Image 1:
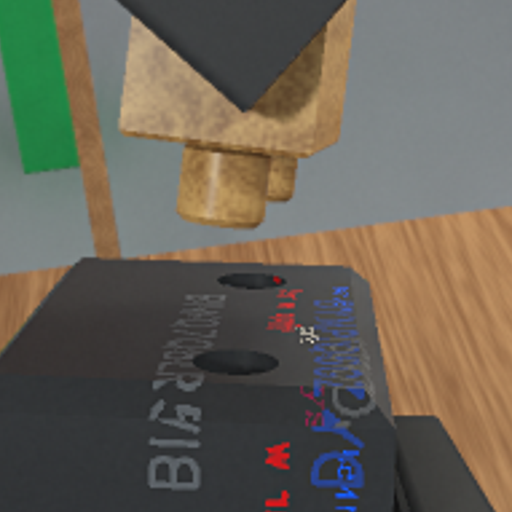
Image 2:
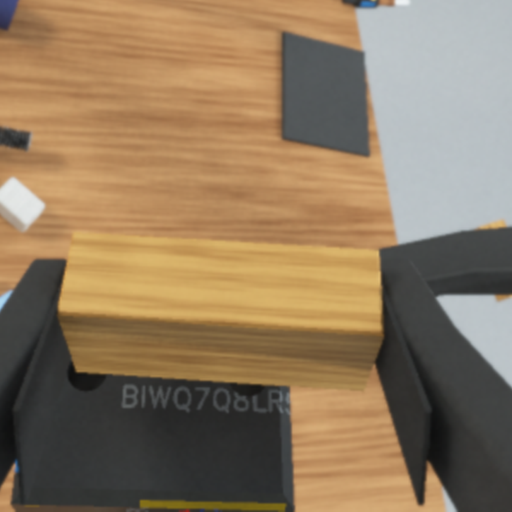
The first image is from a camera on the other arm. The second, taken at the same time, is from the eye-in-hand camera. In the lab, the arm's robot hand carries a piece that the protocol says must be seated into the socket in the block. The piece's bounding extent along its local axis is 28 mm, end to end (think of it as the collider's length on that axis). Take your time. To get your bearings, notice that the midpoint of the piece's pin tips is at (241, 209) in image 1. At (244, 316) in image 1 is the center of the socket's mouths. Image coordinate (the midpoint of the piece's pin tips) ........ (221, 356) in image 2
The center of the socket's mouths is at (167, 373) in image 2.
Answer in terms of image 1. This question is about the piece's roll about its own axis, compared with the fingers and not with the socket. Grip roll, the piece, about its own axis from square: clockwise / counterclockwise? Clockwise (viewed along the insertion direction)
Clockwise
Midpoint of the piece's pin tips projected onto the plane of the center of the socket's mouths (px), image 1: (238, 342)
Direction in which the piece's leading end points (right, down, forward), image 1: [-0.12, 0.99, 0.03]
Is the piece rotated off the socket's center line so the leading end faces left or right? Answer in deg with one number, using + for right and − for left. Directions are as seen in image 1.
-6
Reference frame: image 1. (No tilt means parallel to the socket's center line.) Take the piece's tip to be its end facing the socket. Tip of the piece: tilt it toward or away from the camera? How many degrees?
Away, 5°
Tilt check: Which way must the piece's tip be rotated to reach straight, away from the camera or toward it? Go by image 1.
The tip must be rotated 5° away from the camera.
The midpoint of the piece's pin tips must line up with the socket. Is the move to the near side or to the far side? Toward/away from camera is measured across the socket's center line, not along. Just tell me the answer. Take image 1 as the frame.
Far side
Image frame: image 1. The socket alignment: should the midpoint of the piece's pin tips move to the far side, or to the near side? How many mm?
Far side, 8.9 mm
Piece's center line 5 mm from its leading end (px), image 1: (247, 152)
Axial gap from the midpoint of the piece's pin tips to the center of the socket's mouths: 12.0 mm
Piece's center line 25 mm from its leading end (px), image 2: (221, 291)
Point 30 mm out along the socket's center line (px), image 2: (176, 319)
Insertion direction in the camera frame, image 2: [-0.09, 0.55, 0.83]
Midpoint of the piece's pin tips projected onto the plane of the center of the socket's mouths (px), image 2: (215, 375)
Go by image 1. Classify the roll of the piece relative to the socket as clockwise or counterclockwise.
Clockwise
